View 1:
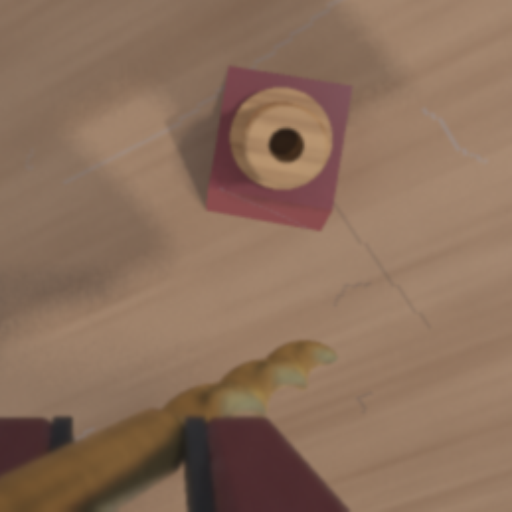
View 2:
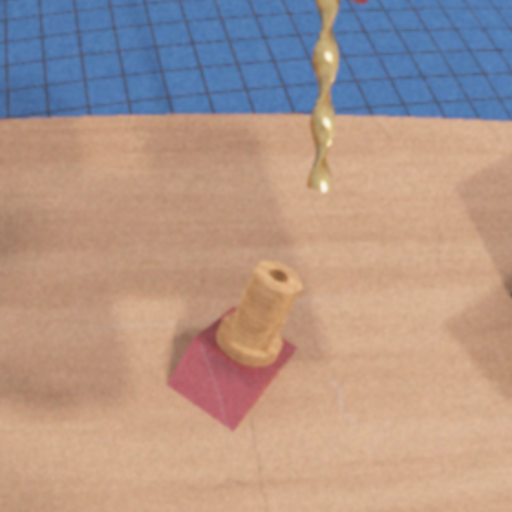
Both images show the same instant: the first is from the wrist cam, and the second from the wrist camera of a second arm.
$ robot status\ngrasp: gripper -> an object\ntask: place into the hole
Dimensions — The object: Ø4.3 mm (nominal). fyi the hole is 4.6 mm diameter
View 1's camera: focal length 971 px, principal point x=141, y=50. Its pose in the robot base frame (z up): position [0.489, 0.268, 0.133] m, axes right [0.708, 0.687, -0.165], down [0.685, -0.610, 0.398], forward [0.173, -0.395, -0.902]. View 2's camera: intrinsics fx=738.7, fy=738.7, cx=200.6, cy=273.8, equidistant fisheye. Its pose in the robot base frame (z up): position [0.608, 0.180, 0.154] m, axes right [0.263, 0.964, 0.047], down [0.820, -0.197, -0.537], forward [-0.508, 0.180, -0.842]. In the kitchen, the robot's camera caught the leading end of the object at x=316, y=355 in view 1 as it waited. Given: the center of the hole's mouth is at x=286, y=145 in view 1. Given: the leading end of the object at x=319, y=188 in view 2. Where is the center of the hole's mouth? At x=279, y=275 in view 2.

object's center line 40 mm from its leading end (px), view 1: x=125, y=460

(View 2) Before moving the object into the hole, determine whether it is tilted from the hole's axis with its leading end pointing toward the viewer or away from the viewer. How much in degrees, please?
toward, 7°

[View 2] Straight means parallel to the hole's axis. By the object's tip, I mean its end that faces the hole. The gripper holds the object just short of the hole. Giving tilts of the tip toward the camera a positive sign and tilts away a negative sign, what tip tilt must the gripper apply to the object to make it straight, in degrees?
-7°

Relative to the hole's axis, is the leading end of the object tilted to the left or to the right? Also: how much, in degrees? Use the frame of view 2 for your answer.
right, 20°

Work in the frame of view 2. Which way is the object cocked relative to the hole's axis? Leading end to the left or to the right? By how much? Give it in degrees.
right, 20°
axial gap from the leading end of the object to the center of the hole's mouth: 3.05 cm
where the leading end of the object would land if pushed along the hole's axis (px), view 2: x=257, y=321
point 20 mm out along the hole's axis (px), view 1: x=294, y=156
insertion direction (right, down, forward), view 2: [-0.30, 0.77, 0.56]

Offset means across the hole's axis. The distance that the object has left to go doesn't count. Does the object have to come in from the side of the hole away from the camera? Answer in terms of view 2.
No

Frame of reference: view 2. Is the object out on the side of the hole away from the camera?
No
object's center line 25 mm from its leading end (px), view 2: x=326, y=42
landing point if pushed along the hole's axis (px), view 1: x=298, y=289
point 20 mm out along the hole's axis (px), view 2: x=314, y=198

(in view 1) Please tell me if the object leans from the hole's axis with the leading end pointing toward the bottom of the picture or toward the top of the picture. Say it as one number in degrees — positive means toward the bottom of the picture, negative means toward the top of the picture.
5

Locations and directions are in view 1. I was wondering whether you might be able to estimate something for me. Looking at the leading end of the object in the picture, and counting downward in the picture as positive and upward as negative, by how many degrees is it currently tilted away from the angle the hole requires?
+5°

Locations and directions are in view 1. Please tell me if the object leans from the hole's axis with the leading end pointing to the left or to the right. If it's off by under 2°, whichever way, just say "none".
right

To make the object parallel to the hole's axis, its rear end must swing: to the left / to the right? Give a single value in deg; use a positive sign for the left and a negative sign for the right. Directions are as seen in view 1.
-21
